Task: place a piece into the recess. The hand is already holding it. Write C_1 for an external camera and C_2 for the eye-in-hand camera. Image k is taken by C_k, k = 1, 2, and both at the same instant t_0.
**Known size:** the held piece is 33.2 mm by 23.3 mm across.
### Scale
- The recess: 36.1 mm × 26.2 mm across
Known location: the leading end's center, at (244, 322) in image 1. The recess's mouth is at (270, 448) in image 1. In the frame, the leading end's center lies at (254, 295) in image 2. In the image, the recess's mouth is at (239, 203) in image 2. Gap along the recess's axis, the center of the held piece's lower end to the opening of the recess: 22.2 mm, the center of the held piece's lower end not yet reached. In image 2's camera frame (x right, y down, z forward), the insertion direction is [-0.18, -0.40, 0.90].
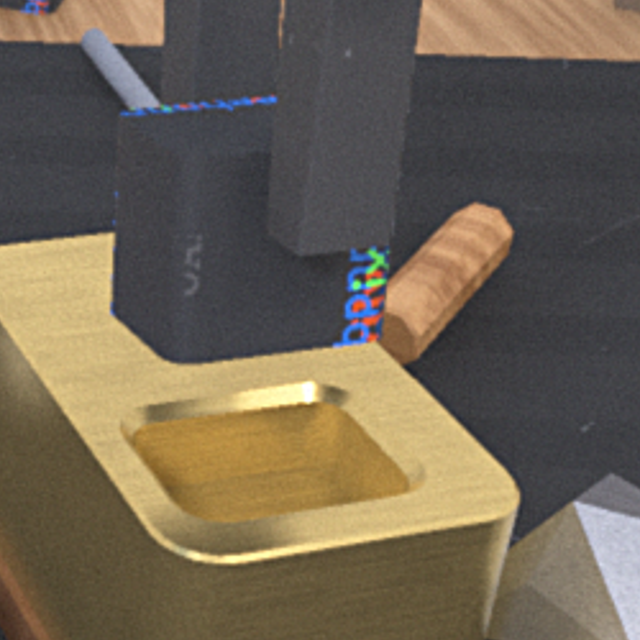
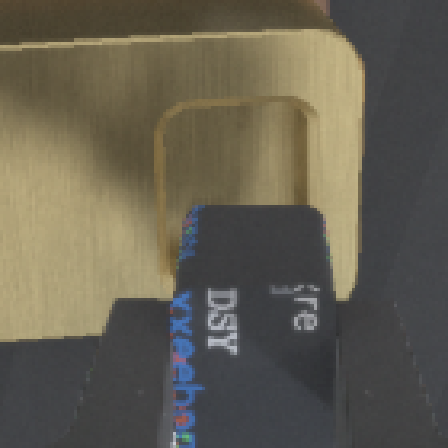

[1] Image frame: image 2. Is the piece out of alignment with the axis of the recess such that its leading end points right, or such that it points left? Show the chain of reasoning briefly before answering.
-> Leading end at (254, 295)
20 mm back along its center line: (254, 356)
If it were straight, that would be at (274, 356)
The difference has a component of 19.3 px left
At about 6.6 px/mm, that's 19.3 / 6.6 = 2.9 mm
Its rear end leans asin(2.9 / 20) = 8° that way, so its leading end points right
Answer: right

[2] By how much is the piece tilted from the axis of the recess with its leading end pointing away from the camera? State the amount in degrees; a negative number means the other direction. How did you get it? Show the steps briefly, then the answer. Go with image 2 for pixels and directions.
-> Leading end at (254, 295)
20 mm back along its center line: (254, 356)
If it were straight, that would be at (274, 356)
The difference has a component of 5.2 px closer to the camera
At about 5.61 px/mm, that's 5.2 / 5.61 = 0.9 mm
Its rear end leans asin(0.9 / 20) = 3° that way, so its leading end points farther from the camera
Answer: 3

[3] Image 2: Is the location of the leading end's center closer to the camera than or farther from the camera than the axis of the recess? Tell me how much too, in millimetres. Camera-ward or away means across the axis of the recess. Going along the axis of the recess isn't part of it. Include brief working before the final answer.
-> Image 2: leading end at (254, 295), recess at (239, 203)
Image 1: leading end at (244, 322), recess at (270, 448)
Let g be the gap along the axis, d the offset away from image 2's camera, and s the offset to the right in image 2
s ≈ -2.8 mm
In image 2 it looks 15.3 mm out along the axis: 0.41 g + 0.91 d + 0.01 s = 15.3
In image 1 it looks 16.8 mm out along the axis: 0.84 g - 0.41 d - 0.36 s = 16.8
Solving: g = 22.2 mm, d = 6.9 mm
Answer: farther, 6.9 mm

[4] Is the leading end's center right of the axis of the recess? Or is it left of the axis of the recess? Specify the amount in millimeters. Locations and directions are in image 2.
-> left, 2.8 mm

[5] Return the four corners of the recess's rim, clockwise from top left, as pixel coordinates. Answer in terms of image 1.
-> (121, 416), (336, 386), (426, 482), (197, 518)

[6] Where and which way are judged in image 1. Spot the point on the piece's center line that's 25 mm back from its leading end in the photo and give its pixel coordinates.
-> (256, 151)

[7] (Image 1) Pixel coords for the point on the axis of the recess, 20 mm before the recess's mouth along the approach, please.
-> (291, 332)

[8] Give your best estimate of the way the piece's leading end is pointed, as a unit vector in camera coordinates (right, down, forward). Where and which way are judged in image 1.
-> [0.01, 0.93, 0.37]

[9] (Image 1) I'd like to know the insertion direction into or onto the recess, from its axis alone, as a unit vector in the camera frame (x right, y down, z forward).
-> [-0.04, 0.86, 0.50]

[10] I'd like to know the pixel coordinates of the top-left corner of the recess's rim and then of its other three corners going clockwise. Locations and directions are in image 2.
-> (163, 112), (311, 104), (309, 286), (170, 297)

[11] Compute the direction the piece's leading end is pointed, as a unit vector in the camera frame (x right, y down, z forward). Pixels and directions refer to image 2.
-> [-0.03, -0.40, 0.92]

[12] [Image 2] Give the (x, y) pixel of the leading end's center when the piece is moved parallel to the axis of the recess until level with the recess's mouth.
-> (235, 240)

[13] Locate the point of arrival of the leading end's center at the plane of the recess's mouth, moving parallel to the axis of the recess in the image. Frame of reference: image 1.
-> (223, 453)

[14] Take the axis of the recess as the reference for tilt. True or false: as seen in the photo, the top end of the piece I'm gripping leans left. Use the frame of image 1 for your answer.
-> True

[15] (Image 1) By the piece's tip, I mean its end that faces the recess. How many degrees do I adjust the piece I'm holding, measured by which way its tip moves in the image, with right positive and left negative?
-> -5°
